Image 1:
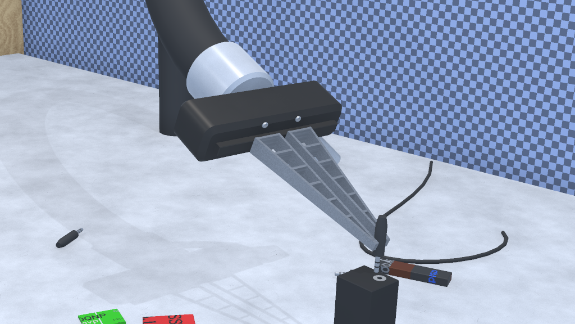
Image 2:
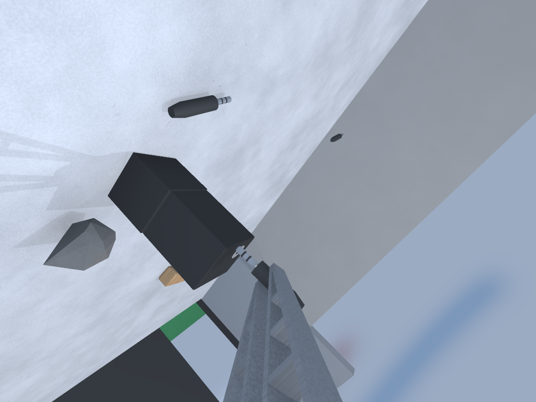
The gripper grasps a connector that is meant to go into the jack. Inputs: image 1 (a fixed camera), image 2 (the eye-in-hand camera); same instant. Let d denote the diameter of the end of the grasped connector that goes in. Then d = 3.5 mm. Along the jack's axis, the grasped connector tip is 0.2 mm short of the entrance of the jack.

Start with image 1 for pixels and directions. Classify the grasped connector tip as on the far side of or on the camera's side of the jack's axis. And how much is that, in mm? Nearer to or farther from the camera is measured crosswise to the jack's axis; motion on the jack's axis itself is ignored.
Far side, 9.2 mm
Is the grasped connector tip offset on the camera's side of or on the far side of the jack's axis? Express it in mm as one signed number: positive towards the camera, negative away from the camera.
-9.2
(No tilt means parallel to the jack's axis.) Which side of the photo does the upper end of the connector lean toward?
The right.
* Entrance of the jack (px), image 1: (379, 278)
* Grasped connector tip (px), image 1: (376, 272)
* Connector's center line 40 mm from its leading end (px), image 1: (382, 220)
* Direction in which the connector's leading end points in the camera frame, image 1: [-0.07, 0.94, 0.33]
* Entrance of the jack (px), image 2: (238, 251)
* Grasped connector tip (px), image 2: (237, 247)
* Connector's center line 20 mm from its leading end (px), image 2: (265, 275)
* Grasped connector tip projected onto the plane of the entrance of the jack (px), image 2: (237, 247)
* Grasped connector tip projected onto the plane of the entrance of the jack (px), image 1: (376, 272)
